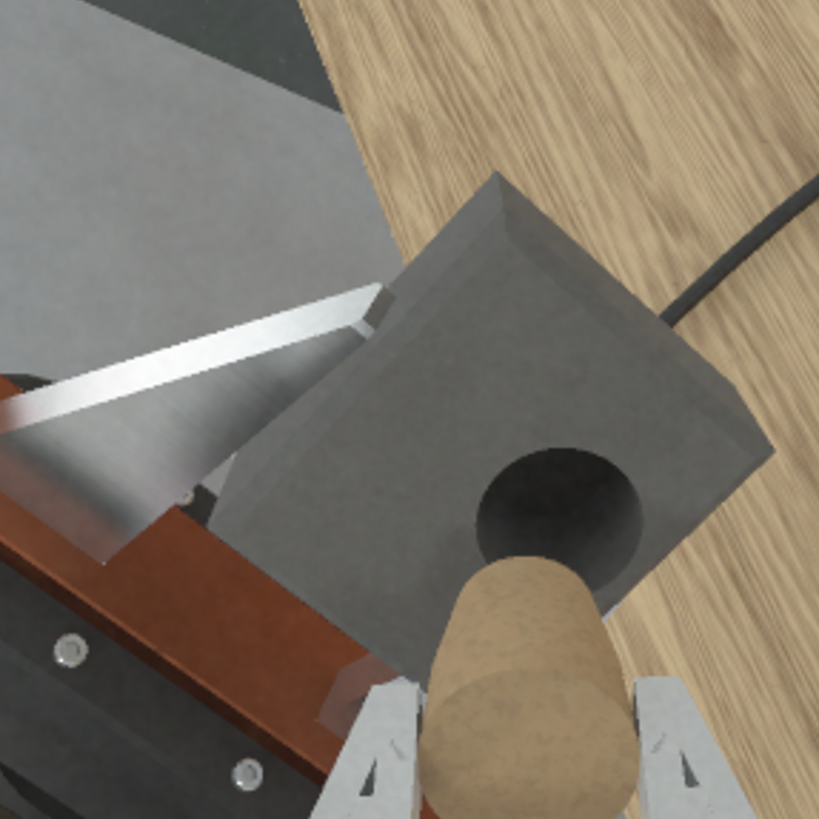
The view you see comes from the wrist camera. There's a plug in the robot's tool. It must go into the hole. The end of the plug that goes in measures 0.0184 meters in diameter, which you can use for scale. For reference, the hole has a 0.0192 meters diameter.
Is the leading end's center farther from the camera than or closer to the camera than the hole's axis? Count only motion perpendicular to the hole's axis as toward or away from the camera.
Farther
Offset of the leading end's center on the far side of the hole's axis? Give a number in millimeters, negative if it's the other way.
3
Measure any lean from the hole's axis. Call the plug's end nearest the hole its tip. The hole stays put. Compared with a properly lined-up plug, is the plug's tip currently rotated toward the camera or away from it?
The tip is rotated 2° toward the camera.
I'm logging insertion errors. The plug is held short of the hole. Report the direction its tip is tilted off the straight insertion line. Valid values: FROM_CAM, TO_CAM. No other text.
TO_CAM
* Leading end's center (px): (525, 618)
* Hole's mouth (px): (559, 525)
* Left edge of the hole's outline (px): (476, 537)
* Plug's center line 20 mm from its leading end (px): (528, 744)
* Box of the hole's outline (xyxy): [476, 447, 642, 599]
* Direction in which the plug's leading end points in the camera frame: [0.00, -0.34, 0.94]
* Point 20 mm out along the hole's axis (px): (577, 617)
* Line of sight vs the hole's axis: 27°
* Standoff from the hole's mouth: 15 mm
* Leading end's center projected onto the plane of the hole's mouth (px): (517, 551)
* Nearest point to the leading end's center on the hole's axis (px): (572, 589)
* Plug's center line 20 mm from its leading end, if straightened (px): (539, 737)
